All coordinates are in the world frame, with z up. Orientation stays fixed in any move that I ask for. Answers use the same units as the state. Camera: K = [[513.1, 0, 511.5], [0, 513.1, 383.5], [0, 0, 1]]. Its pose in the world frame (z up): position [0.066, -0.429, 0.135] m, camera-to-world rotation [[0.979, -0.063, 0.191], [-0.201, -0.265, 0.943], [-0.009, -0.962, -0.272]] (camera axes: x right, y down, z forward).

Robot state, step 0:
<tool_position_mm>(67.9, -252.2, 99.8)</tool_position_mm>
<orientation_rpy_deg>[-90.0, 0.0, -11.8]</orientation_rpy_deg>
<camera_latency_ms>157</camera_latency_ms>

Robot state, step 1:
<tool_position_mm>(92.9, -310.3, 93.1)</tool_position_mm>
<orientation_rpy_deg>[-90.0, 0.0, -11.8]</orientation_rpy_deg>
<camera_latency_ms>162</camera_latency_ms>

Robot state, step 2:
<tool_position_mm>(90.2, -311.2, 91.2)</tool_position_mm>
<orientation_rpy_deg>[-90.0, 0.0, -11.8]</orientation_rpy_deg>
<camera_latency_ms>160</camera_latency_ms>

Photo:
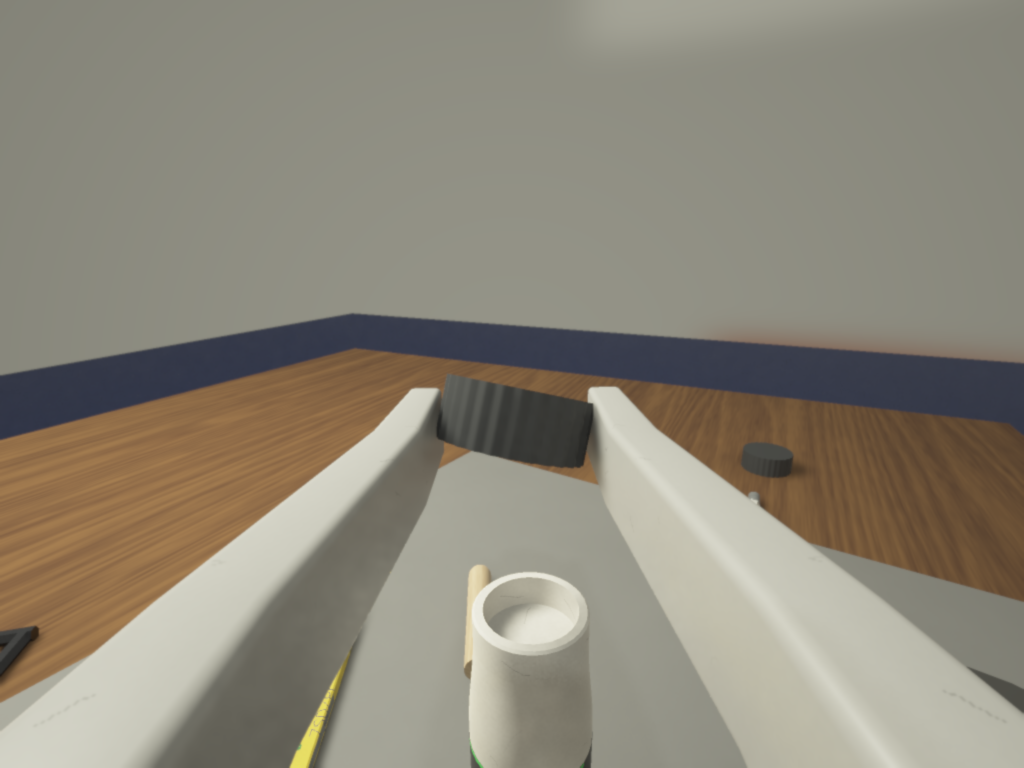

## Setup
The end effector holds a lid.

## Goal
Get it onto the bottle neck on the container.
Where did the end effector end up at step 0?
(67.9, -252.2, 99.8)
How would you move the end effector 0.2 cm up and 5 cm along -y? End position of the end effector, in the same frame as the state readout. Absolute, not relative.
(90.2, -361.2, 93.2)
